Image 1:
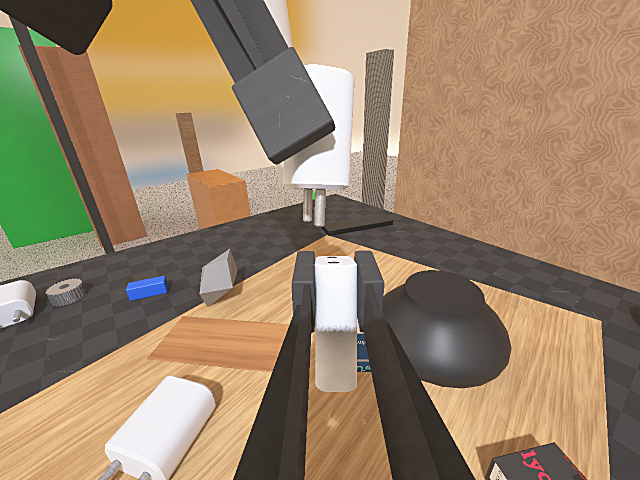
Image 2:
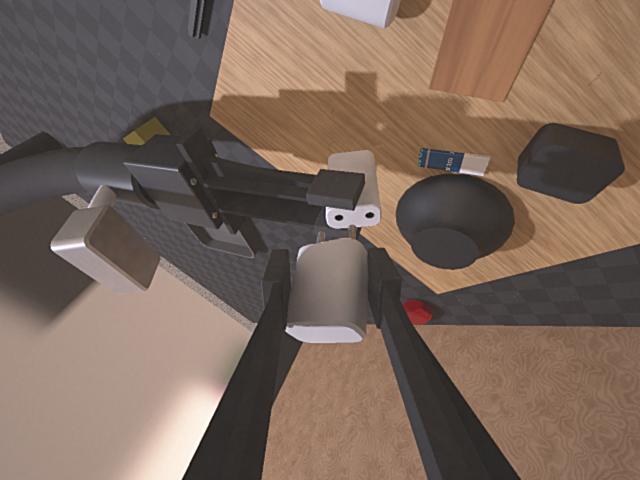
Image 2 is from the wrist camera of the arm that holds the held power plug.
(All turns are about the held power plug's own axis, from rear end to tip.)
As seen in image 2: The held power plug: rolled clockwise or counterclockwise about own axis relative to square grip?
counterclockwise
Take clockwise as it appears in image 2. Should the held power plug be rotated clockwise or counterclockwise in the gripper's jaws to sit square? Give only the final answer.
clockwise
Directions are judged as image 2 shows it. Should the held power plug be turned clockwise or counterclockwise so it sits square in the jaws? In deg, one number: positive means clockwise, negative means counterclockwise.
28
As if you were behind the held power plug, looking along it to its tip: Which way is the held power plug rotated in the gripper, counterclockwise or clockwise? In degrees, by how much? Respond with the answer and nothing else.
28° counterclockwise
